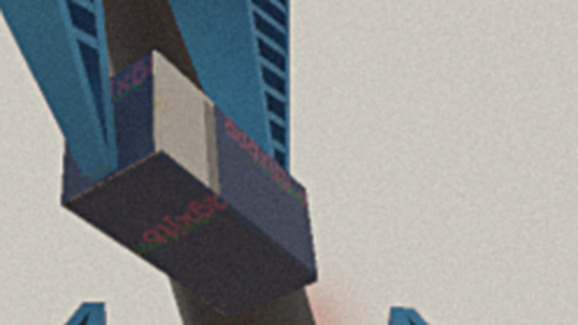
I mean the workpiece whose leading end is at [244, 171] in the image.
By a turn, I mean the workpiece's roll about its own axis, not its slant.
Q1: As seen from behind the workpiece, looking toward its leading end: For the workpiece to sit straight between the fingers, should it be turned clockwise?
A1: Yes

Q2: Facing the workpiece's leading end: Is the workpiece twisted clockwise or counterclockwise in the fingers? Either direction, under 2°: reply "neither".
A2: Clockwise

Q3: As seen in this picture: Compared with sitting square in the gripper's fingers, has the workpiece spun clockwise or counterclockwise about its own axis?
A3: Clockwise

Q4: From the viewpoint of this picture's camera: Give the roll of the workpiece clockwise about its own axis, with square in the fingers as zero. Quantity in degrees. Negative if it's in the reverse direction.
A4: 16.6
